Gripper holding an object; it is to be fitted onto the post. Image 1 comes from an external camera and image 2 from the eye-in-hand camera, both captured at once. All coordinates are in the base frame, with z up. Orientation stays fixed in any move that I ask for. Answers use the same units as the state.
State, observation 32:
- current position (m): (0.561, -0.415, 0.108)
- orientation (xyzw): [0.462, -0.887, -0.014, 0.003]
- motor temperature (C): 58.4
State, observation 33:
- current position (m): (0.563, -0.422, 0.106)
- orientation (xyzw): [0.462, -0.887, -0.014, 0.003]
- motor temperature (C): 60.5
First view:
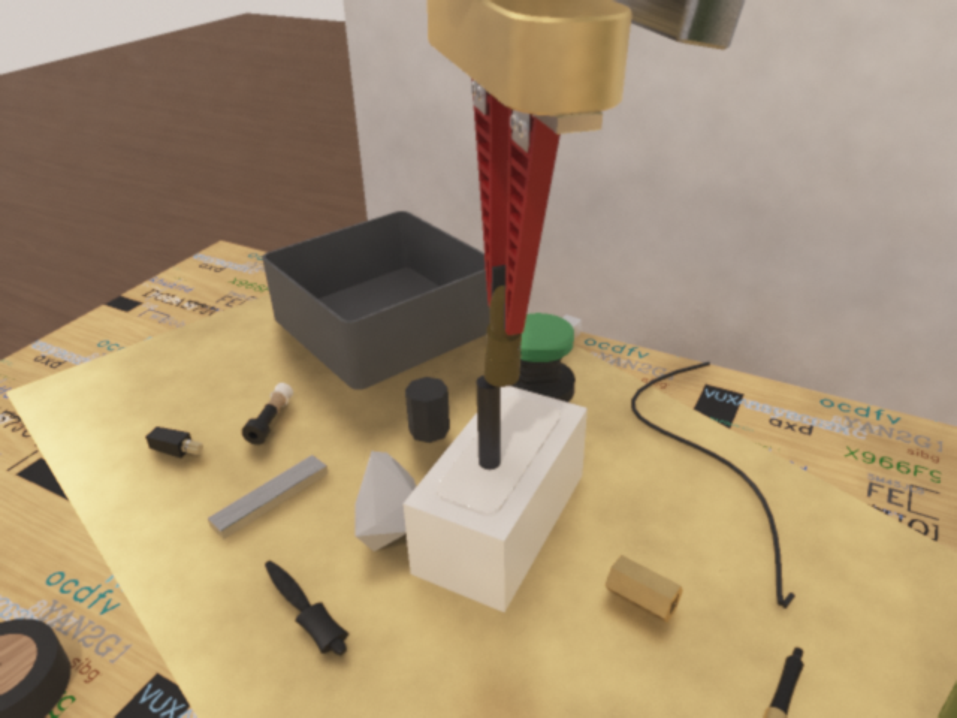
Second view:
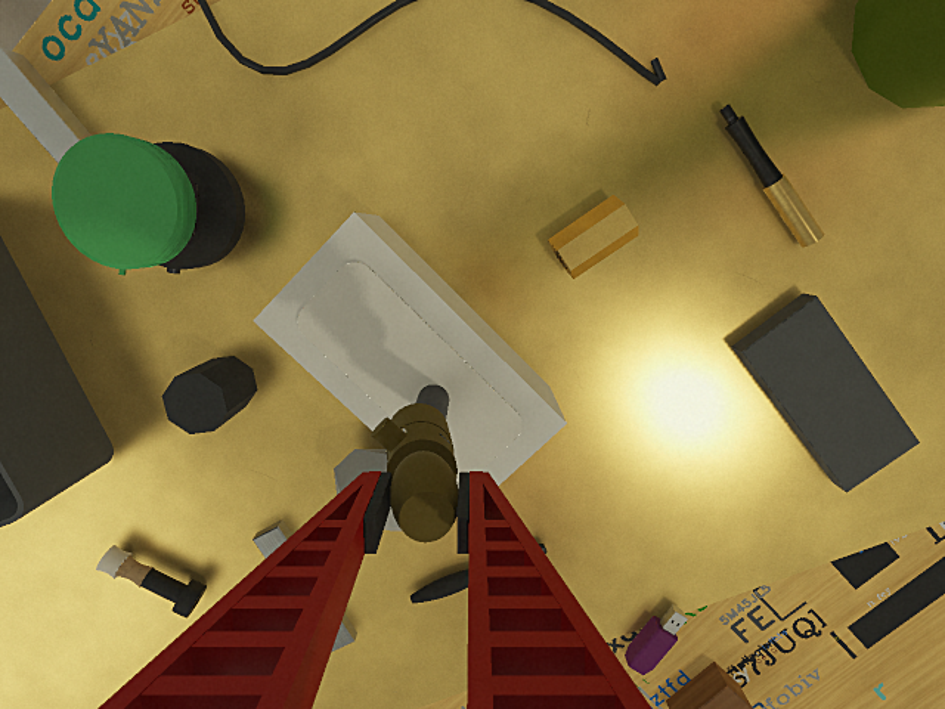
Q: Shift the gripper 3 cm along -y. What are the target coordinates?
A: (0.563, -0.452, 0.106)
